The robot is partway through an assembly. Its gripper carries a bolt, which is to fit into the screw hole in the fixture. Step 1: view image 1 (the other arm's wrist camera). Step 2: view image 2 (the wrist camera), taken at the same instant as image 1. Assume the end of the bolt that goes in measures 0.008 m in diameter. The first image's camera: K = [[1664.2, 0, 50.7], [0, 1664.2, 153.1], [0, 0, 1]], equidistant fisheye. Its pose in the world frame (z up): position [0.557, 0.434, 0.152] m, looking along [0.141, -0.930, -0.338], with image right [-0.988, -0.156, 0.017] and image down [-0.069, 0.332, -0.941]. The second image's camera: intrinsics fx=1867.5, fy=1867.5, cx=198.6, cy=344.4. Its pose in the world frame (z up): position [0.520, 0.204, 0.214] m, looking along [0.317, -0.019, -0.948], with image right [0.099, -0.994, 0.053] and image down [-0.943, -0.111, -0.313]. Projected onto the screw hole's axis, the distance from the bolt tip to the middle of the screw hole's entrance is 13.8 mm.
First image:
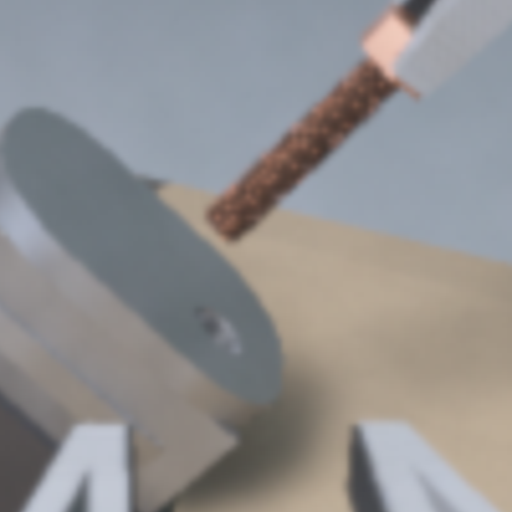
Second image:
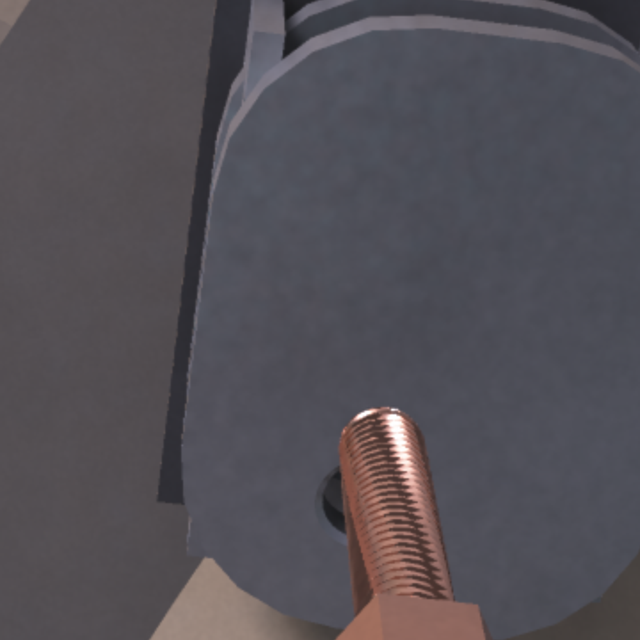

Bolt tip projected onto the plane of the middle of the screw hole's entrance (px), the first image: (162, 281)
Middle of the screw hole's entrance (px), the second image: (365, 504)
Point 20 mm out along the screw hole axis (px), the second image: (377, 605)
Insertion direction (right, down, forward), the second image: [0.03, -0.38, 0.92]
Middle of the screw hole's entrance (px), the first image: (219, 329)
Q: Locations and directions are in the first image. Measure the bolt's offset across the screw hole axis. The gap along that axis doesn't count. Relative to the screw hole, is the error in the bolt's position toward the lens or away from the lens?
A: Toward the lens
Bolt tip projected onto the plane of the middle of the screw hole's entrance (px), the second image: (372, 384)
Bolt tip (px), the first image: (219, 227)
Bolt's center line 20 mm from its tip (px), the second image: (396, 550)
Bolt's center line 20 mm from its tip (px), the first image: (307, 145)
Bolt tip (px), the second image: (381, 444)
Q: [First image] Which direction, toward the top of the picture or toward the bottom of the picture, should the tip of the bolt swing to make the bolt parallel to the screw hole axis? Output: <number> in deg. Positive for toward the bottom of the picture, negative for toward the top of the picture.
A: 0.0
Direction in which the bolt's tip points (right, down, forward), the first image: [-0.66, 0.66, 0.35]
